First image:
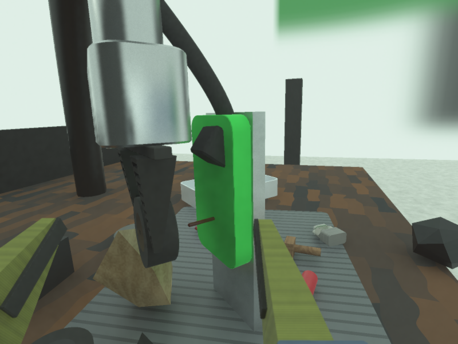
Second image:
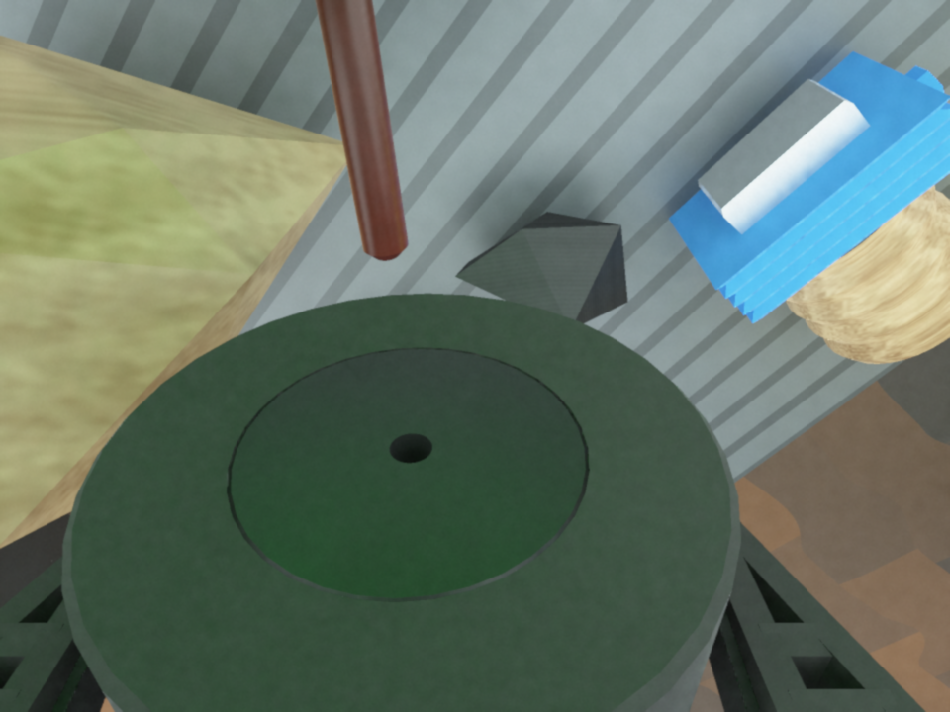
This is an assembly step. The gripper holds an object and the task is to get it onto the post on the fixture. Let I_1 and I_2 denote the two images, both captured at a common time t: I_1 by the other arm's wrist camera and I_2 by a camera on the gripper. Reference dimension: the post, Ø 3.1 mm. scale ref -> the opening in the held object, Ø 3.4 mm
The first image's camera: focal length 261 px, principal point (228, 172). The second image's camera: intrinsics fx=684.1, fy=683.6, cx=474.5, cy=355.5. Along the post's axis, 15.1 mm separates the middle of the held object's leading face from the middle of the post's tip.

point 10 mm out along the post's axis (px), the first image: (175, 228)

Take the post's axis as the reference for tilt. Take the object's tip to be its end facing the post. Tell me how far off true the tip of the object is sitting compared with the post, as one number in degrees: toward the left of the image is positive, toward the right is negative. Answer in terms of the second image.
-4°
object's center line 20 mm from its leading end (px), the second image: (422, 602)
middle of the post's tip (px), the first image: (188, 225)

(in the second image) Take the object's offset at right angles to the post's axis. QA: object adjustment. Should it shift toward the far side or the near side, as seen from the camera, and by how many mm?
Far side, 3.5 mm

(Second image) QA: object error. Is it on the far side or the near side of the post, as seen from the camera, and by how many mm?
Near side, 3.5 mm
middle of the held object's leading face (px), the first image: (169, 225)
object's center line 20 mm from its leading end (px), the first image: (141, 231)
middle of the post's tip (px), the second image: (387, 254)
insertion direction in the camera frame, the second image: [-0.08, -0.80, -0.59]
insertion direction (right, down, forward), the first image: [0.84, -0.14, 0.52]
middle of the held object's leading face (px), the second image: (411, 447)

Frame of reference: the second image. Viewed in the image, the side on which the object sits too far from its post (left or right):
Left

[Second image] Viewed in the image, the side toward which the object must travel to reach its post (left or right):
Right
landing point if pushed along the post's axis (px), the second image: (380, 280)
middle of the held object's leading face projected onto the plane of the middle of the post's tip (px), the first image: (187, 221)
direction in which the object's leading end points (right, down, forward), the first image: [0.88, -0.12, 0.46]

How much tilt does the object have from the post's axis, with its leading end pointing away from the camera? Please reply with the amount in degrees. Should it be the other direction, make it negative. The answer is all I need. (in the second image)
0

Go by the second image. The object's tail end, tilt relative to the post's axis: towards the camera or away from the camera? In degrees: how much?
0 degrees
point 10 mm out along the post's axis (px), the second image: (406, 368)

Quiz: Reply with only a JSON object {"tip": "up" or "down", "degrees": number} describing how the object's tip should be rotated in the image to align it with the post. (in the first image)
{"tip": "up", "degrees": 3}
